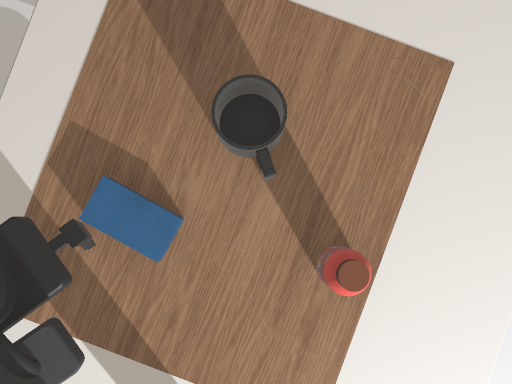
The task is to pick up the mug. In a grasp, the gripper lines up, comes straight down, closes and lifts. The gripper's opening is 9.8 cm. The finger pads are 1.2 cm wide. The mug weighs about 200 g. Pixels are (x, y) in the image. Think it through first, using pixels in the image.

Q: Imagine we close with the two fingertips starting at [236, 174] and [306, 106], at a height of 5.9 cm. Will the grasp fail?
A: Way in: clear.
The fingers overlap it by 3.0 cm from their tips.
Width at the pads: 4.7 cm
Once gripped, the pads press on it head-on.
Weight: about 200 g
Center of mass: [251, 125], 2.7 cm horizontally from the middle of where it's gripped
The pads can hold that.
Answer: No.
